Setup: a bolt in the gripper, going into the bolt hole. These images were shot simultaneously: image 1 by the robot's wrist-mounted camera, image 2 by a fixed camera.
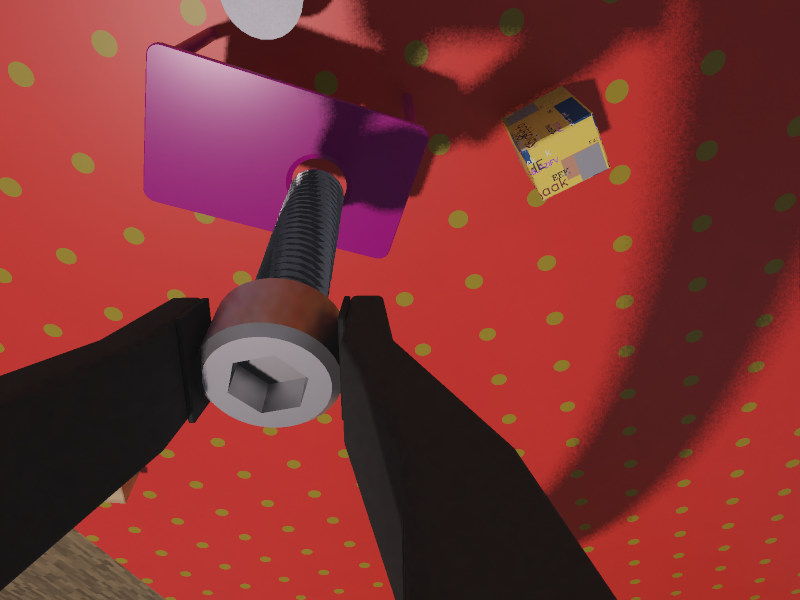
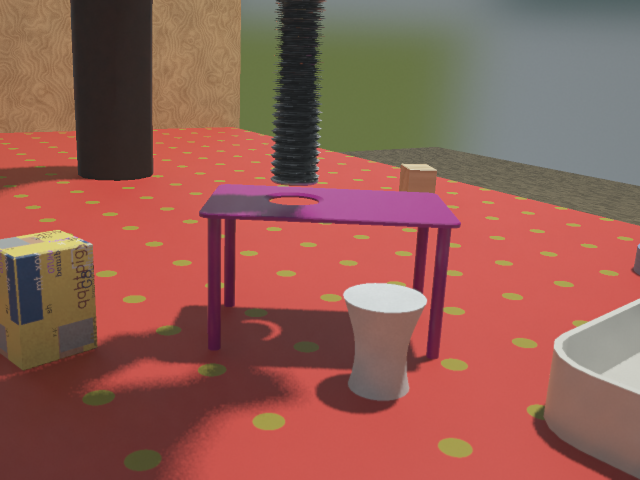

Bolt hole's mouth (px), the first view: (318, 185)
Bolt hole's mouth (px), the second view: (293, 198)
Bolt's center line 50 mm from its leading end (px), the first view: (297, 267)
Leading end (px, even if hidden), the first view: (316, 193)
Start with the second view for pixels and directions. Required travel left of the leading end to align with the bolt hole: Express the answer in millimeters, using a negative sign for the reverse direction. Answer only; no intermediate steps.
0.0
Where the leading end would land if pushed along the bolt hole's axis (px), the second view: (294, 198)
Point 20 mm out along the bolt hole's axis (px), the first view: (312, 209)
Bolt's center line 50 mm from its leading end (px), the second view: (298, 53)
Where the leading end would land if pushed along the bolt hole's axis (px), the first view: (318, 185)
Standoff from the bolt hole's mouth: 6.9 mm
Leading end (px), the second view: (294, 181)
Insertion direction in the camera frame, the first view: [-0.03, -0.59, 0.81]
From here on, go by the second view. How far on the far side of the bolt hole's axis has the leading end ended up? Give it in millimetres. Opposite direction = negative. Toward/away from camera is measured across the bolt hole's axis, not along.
0.1
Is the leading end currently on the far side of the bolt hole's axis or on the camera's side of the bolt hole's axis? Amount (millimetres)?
Far side, 0.1 mm
